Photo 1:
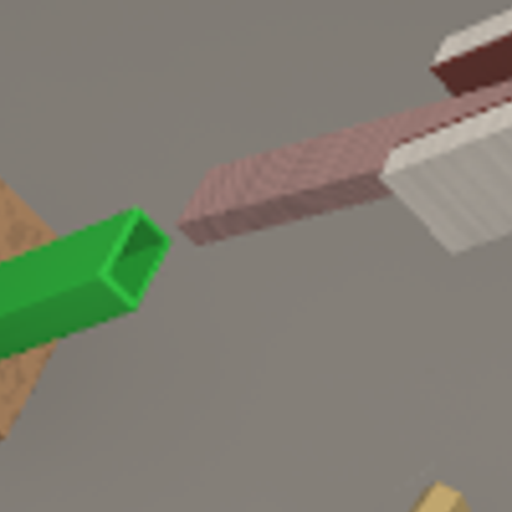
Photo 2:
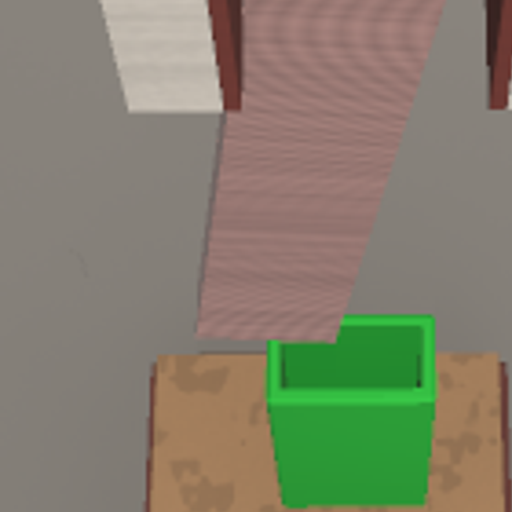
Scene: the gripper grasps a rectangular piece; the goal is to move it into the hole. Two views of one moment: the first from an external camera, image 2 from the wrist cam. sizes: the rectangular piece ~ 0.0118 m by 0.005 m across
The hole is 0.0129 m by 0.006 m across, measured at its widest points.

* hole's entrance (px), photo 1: x=137, y=257
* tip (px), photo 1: x=202, y=207
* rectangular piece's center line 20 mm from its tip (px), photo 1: x=288, y=183
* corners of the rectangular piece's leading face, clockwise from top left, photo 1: x=209, y=168, x=230, y=190, x=196, y=246, x=174, y=224
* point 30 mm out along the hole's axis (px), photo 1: x=272, y=205
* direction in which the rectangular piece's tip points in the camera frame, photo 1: [-0.57, 0.19, 0.80]
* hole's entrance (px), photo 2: x=351, y=356
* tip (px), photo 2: x=266, y=313
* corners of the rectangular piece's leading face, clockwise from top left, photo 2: x=197, y=283, x=335, y=288, x=334, y=343, x=195, y=337
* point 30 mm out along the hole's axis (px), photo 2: x=347, y=228
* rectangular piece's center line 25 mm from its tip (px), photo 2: x=293, y=193
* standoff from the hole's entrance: 10.8 mm
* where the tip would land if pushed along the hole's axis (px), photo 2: x=271, y=354
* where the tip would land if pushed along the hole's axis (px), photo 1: x=155, y=226
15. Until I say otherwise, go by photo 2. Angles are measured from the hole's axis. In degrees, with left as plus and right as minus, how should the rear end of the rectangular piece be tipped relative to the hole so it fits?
+7°
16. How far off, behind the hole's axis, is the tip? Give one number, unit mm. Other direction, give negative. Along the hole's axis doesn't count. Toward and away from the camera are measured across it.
0.8
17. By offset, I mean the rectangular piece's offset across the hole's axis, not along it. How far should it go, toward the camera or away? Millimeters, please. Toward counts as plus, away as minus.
+0.8 mm
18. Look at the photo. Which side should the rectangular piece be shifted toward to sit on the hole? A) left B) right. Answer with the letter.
B
